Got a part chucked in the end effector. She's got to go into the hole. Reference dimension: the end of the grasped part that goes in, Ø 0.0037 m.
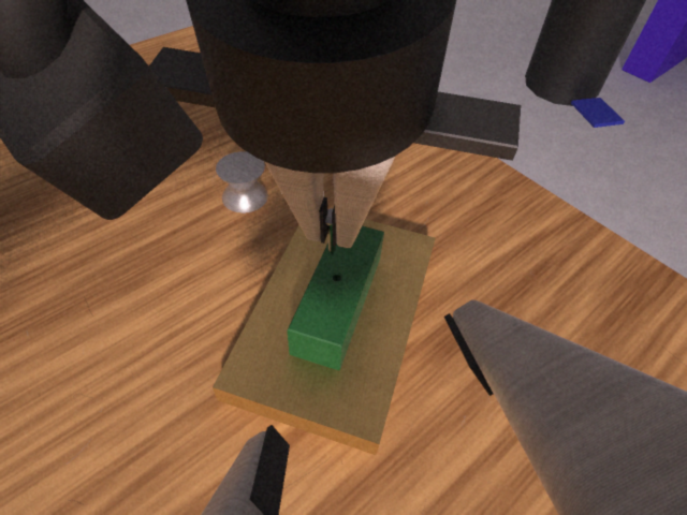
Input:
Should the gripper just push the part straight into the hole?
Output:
No. Tilt the part's upper end 7° away from the camera, pivoting on its tip. Move the part 2.7 mm right. Then slide it straight in.
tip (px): (332, 254)
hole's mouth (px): (336, 277)
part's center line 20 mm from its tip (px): (331, 230)
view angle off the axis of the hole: 37°
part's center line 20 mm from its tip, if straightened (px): (333, 226)
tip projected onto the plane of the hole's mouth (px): (331, 276)
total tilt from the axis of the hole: 7°
